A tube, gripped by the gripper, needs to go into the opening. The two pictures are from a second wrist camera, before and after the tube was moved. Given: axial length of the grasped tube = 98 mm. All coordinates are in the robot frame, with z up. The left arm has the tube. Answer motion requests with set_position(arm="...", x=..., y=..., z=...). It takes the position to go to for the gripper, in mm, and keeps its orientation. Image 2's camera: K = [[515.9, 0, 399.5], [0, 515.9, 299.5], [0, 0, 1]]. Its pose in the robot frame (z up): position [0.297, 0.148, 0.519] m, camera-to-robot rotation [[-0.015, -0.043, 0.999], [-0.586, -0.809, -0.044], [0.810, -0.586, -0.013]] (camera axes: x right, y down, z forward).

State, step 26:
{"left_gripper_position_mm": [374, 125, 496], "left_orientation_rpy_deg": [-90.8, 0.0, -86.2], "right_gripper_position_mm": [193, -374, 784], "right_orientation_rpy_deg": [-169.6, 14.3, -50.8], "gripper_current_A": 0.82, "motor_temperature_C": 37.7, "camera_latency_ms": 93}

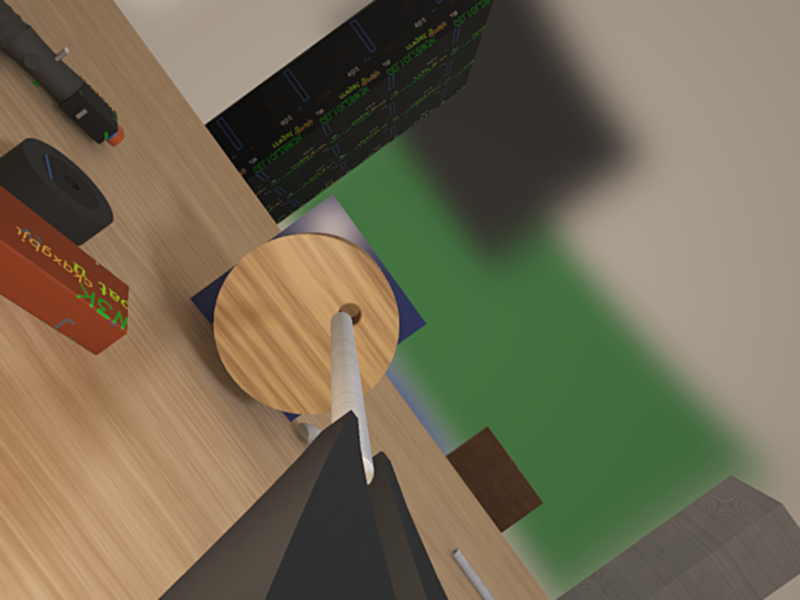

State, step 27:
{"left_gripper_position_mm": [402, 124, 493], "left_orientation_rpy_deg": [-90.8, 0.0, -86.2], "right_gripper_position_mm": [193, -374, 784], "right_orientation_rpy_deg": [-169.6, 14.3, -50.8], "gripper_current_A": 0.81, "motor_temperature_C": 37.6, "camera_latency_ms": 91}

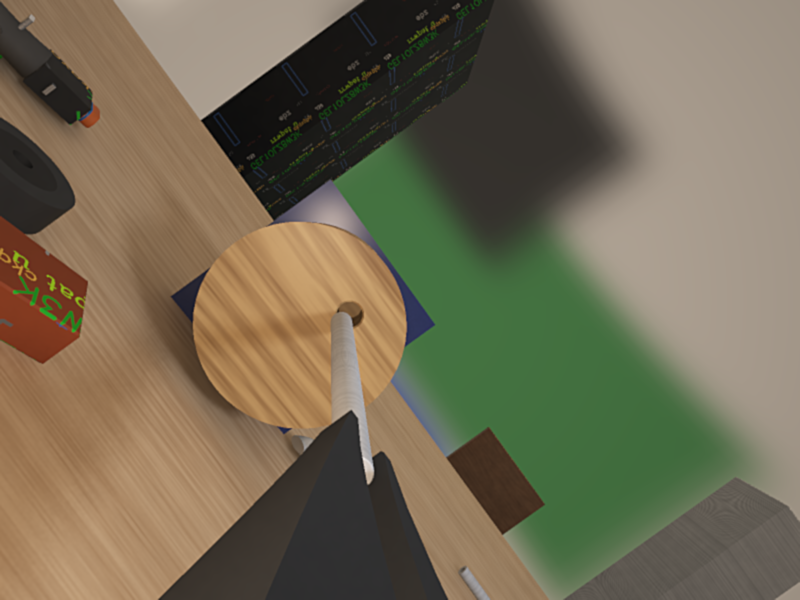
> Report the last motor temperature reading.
37.6 C

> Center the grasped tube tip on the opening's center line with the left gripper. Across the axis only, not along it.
set_position(arm="left", x=402, y=124, z=497)

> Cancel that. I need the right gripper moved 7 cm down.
set_position(arm="right", x=193, y=-374, z=714)
